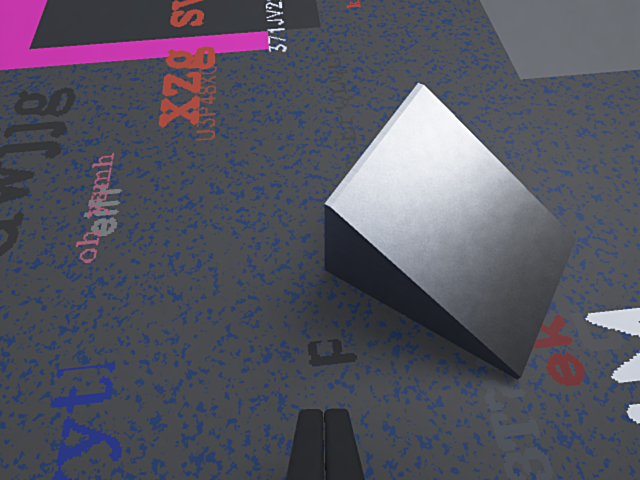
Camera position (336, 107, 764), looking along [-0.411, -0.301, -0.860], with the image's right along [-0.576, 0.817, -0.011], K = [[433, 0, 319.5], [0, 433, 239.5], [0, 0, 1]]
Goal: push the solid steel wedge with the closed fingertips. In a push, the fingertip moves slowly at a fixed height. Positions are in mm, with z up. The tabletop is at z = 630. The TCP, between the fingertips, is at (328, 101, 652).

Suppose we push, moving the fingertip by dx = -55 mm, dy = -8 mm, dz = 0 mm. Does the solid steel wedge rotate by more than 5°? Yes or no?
No

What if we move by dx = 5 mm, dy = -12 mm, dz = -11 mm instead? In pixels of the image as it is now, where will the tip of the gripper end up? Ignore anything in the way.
(273, 440)
